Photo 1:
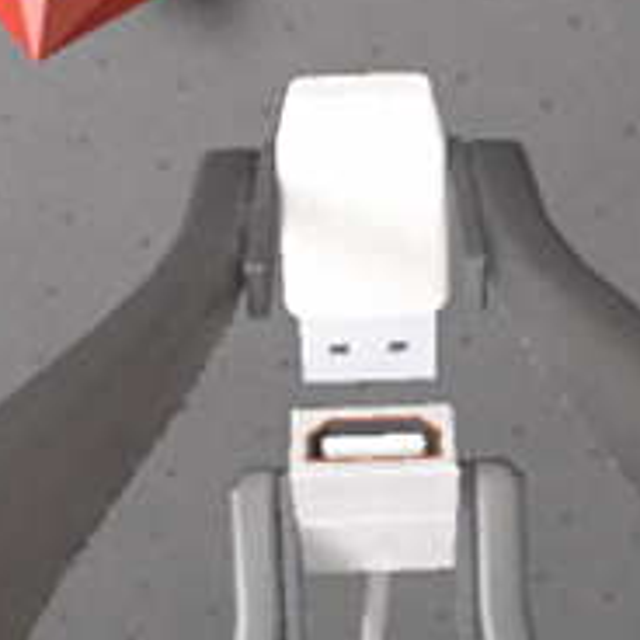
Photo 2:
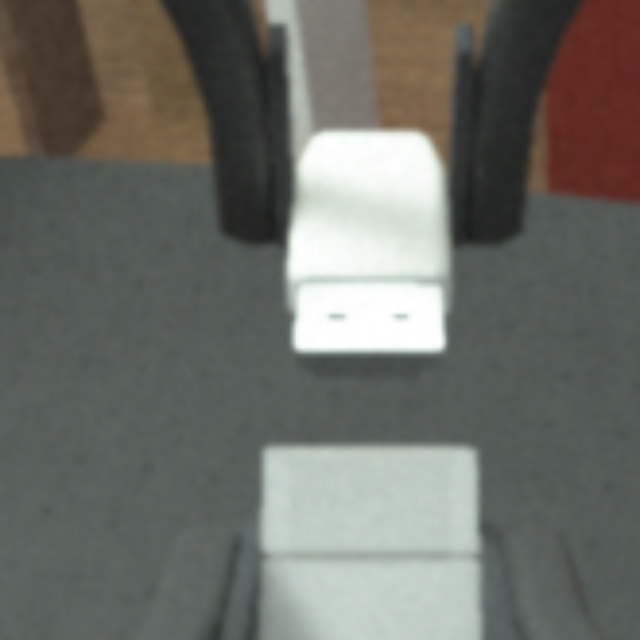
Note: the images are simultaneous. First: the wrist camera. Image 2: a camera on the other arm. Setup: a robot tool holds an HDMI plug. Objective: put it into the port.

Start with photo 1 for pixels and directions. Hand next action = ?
Tilt the HDMI plug's back end 17.8° toward the viewer, pivoting on its tip. Move the HDMI plug 2 mm toward the viewer. Then push it straight in.
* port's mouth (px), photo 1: (373, 438)
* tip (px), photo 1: (369, 369)
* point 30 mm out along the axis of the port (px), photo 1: (365, 261)
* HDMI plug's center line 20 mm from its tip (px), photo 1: (363, 205)
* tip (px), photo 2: (368, 364)
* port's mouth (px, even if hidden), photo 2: (370, 465)
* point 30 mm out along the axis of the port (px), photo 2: (369, 191)
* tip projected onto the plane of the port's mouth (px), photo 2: (369, 471)
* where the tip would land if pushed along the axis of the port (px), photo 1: (372, 427)

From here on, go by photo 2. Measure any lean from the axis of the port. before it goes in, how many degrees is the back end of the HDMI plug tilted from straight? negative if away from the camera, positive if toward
-17.9°
